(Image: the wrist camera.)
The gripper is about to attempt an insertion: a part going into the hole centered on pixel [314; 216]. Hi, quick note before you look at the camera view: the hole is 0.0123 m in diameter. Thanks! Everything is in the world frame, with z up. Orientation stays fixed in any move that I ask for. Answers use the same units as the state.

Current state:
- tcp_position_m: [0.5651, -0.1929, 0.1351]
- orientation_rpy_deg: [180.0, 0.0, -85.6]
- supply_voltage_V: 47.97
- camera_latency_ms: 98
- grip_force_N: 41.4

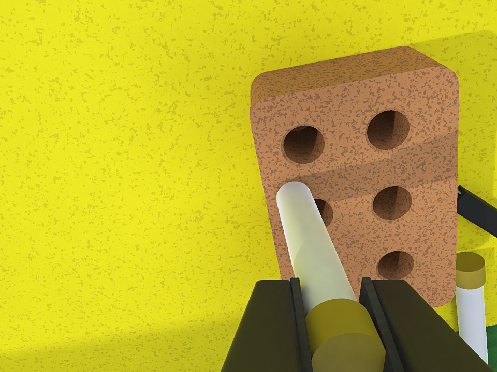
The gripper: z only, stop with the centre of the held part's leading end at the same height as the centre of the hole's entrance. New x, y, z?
[0.5651, -0.1929, 0.1331]
